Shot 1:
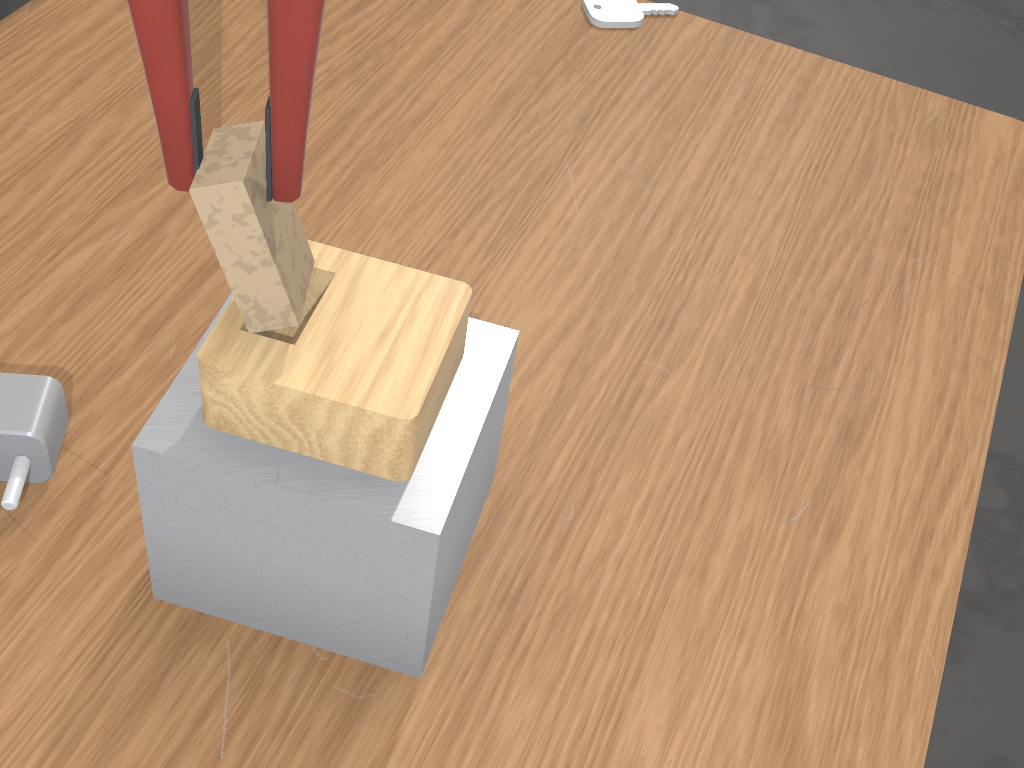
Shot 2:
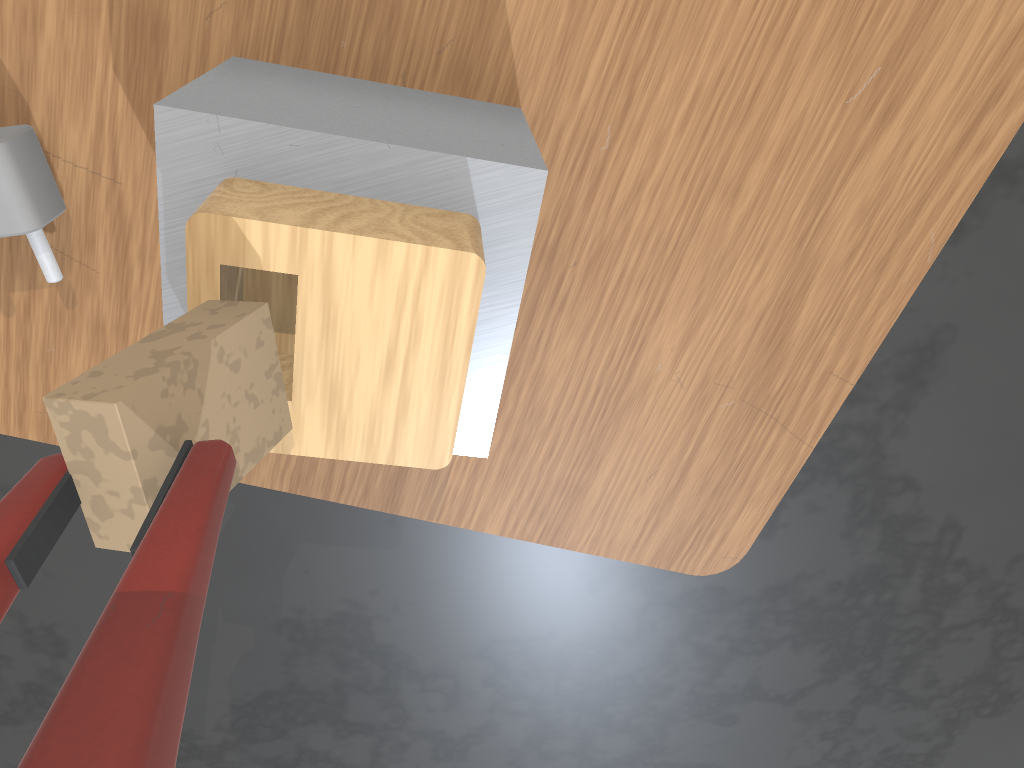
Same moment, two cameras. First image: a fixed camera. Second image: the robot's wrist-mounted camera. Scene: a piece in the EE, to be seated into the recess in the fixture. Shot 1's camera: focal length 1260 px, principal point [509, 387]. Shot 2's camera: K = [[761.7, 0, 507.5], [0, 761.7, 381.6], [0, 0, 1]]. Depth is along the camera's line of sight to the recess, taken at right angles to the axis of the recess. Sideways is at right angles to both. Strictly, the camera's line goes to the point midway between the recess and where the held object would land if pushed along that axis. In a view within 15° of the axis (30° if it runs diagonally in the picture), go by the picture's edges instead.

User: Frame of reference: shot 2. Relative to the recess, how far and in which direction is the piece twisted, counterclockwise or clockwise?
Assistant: It's twisted 14° counterclockwise.

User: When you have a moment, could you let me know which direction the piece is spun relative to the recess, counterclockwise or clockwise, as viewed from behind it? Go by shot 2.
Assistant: Counterclockwise

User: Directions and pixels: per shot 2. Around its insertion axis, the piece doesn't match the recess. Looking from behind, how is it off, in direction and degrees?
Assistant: Counter-clockwise by 14°

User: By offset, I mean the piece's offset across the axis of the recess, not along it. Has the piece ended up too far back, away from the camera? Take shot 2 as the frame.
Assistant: Yes

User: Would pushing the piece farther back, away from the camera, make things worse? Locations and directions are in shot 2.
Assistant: Yes

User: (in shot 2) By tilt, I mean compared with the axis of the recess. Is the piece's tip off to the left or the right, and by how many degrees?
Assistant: The right, 18°
